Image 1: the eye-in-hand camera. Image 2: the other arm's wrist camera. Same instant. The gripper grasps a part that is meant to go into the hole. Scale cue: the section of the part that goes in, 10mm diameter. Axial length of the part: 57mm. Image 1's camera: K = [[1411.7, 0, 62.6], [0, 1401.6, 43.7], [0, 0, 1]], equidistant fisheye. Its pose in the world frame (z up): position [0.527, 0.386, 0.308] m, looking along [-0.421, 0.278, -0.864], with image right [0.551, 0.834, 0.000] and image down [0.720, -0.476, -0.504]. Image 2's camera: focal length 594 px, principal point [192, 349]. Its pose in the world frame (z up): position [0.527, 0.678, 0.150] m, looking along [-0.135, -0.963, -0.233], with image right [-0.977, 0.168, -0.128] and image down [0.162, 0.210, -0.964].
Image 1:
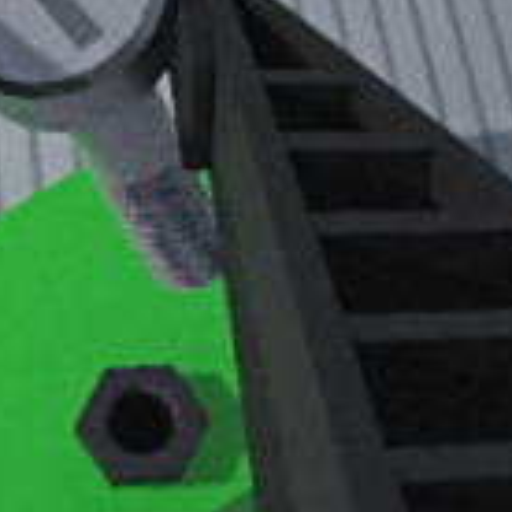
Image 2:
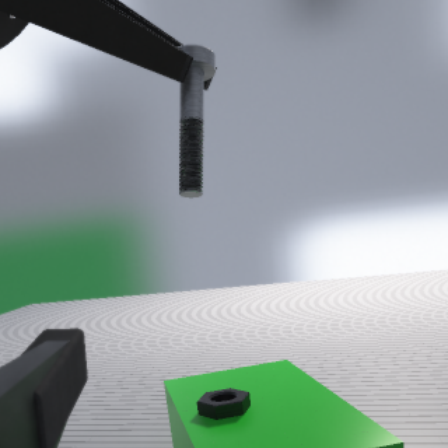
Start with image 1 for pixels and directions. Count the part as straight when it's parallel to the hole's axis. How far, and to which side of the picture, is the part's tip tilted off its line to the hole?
16° to the right
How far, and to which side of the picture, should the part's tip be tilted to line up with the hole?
16° to the left
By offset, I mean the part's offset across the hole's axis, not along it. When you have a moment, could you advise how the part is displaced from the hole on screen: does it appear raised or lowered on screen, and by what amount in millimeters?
Lowered, 2.9 mm
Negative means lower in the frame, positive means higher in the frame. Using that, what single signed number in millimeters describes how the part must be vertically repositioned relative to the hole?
+2.9 mm
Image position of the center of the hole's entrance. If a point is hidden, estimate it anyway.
[142, 420]
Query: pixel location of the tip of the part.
[189, 254]
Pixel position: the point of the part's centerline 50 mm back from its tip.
[73, 36]
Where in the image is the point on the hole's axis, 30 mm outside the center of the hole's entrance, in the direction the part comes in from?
[152, 371]
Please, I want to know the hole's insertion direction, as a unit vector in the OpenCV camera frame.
[0.00, 0.50, 0.86]
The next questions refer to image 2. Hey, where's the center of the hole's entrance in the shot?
[223, 396]
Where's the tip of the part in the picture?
[190, 194]
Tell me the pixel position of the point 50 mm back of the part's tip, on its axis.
[192, 72]
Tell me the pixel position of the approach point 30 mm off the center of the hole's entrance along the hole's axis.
[214, 330]
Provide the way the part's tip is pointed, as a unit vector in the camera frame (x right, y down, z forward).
[-0.01, 1.00, -0.01]
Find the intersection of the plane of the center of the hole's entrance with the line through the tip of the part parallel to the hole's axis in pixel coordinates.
[216, 397]
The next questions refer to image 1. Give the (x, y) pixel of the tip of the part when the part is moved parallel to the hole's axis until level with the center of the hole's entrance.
[148, 436]
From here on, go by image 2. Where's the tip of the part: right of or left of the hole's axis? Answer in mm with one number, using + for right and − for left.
-3.0
